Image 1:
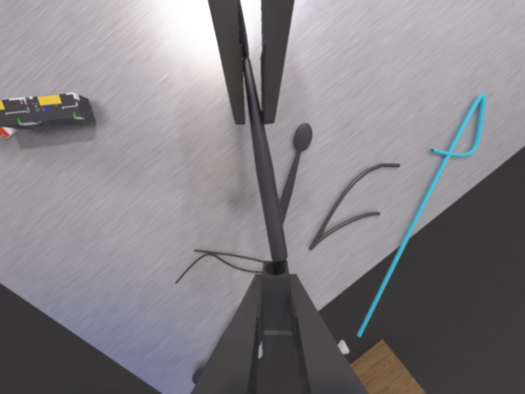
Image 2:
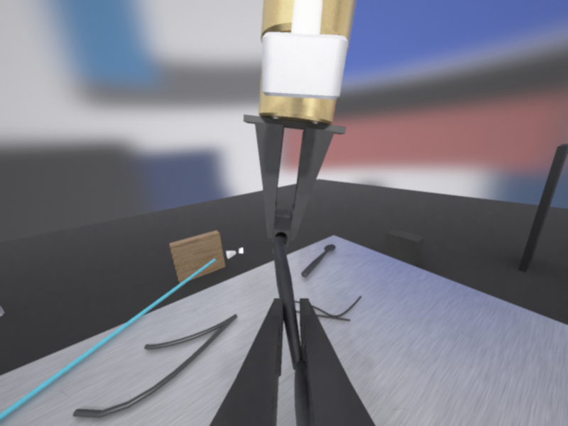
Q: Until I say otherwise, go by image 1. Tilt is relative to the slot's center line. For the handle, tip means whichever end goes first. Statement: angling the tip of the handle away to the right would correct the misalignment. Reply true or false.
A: false
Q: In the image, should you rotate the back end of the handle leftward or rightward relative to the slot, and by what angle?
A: Rightward, 8°
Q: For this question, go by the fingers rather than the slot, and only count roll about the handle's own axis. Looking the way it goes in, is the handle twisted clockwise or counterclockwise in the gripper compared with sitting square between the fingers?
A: It's twisted clockwise in the gripper.
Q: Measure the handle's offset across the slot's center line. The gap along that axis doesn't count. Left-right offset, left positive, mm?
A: -3.4 mm
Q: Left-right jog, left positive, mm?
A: 3.4 mm
